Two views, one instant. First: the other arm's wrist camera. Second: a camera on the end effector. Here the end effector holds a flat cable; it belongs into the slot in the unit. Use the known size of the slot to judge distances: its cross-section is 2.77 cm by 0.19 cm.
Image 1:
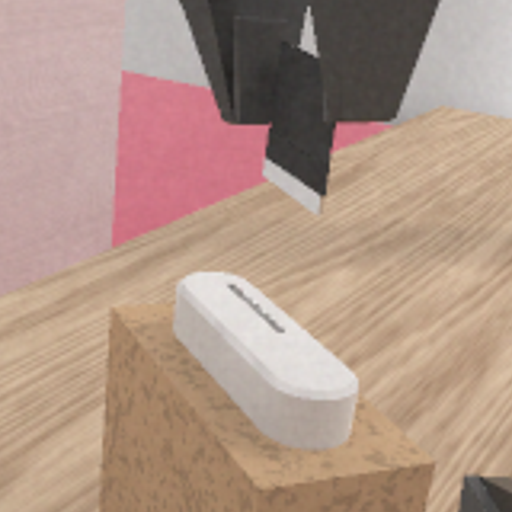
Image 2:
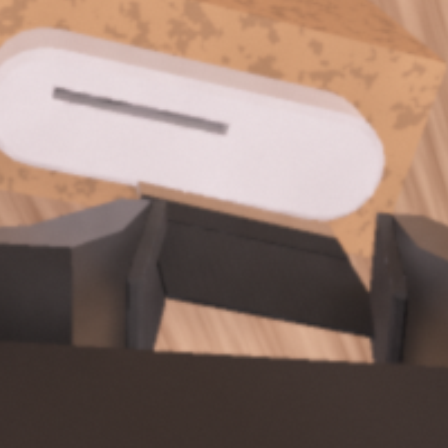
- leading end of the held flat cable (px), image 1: (290, 194)
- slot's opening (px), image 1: (255, 306)
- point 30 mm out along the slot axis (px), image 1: (271, 177)
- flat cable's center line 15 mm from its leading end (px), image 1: (301, 121)
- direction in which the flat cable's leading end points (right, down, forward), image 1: [-0.09, 0.88, 0.47]
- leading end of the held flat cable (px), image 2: (235, 206)
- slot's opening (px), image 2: (143, 112)
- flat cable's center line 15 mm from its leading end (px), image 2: (259, 261)
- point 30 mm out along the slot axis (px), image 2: (166, 193)
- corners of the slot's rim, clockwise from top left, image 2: (55, 87), (229, 125), (226, 136), (52, 99)
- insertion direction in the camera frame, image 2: [-0.20, -0.36, 0.91]
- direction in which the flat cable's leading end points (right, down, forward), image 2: [-0.21, -0.36, 0.91]
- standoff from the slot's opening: 29.2 mm
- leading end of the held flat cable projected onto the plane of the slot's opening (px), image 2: (201, 126)
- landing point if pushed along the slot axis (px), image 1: (272, 323)
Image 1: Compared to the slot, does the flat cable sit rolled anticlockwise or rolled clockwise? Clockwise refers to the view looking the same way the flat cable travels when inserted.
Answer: clockwise
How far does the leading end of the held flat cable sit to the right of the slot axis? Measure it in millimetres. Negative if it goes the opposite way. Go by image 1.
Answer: 4.4
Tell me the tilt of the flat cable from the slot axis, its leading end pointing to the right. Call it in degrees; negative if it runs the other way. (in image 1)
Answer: 0
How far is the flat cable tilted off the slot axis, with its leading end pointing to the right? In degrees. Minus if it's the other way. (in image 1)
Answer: 0
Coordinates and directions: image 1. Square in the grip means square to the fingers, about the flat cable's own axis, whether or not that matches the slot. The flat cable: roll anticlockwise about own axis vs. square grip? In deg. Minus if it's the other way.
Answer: -17
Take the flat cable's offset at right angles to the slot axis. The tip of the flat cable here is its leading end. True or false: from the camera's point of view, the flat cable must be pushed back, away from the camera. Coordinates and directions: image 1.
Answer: True
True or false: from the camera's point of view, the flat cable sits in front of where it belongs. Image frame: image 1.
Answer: True
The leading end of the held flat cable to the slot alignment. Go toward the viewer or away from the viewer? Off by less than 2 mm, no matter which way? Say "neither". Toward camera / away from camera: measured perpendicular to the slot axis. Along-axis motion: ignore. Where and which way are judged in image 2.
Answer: toward
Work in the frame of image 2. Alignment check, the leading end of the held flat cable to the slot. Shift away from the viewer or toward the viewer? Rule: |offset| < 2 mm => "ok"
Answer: toward
